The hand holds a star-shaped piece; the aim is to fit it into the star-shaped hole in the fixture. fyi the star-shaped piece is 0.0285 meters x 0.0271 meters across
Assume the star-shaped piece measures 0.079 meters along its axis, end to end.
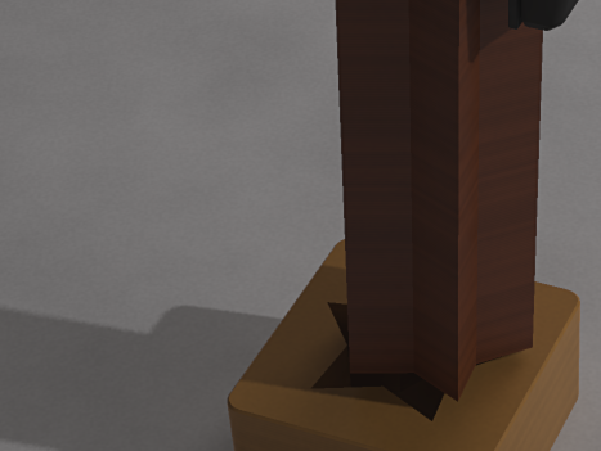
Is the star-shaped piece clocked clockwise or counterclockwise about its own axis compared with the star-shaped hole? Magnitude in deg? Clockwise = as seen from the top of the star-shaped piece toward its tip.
0 degrees
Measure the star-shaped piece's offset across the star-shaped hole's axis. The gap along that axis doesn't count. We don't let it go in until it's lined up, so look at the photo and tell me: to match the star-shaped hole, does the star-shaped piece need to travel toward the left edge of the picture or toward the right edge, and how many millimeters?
Toward the left edge, 4.3 mm
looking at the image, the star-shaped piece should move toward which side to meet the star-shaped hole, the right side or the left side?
the left side
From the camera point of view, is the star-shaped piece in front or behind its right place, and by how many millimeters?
In front, 0.8 mm
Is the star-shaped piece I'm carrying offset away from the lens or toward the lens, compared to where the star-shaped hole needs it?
It's offset toward the lens.
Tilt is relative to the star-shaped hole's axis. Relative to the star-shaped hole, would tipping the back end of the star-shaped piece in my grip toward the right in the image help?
No
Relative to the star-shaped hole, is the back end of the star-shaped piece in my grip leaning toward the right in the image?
Yes
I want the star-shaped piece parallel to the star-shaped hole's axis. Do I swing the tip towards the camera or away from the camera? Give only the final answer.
away
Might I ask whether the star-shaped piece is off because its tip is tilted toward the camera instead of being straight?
Yes
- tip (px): [435, 342]
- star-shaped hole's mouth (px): [407, 347]
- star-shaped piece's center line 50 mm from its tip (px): [433, 54]
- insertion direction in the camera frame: [0.01, 0.70, 0.71]
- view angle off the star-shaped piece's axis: 53 degrees
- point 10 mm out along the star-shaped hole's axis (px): [404, 298]
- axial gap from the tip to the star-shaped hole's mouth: 1.5 mm
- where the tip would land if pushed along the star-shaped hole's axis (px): [435, 349]
